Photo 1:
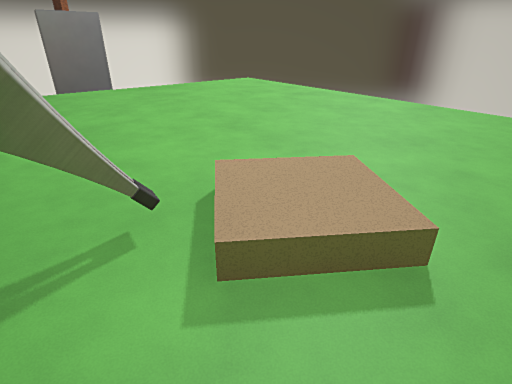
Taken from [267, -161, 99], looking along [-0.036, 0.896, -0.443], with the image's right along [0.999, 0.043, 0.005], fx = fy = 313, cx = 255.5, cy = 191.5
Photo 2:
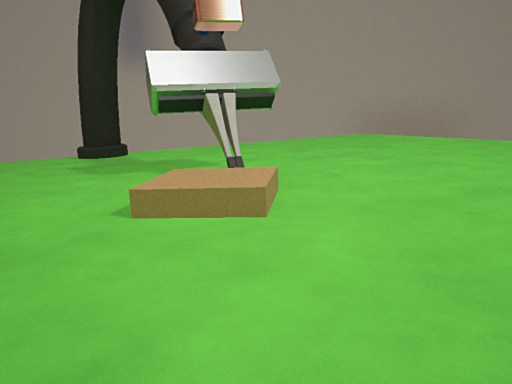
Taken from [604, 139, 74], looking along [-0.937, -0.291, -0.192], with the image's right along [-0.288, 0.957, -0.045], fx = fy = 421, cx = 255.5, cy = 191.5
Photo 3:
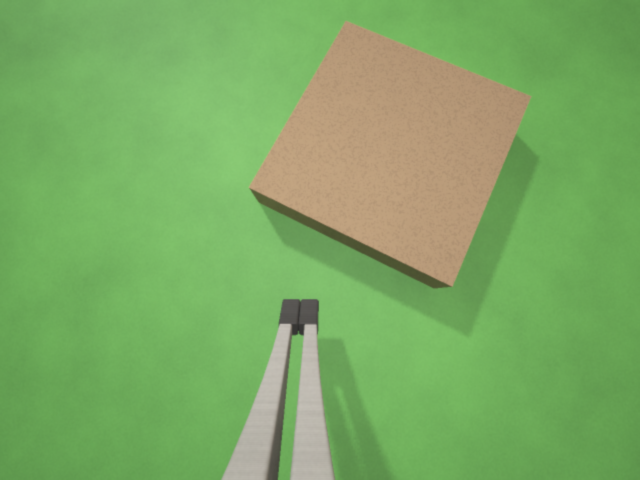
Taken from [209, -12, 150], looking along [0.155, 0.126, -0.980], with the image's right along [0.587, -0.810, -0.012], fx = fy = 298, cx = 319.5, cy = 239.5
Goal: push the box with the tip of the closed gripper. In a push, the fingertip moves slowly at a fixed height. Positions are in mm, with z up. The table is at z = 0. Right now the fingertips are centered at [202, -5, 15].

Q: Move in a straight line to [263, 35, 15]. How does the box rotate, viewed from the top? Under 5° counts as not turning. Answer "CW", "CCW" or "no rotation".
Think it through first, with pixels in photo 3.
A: The push goes from [300, 304] to [309, 152].
In photo 3, it goes mostly up.
The center of mass is at [388, 151]. Projected to the push's height, it's at [390, 147].
The push's line passes left of the center of mass.
Pushing up, left of the center of mass, turns it clockwise.
Answer: CW

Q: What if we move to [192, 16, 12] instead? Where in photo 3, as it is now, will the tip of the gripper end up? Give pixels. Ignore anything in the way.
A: [252, 294]

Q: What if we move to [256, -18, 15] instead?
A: [393, 224]
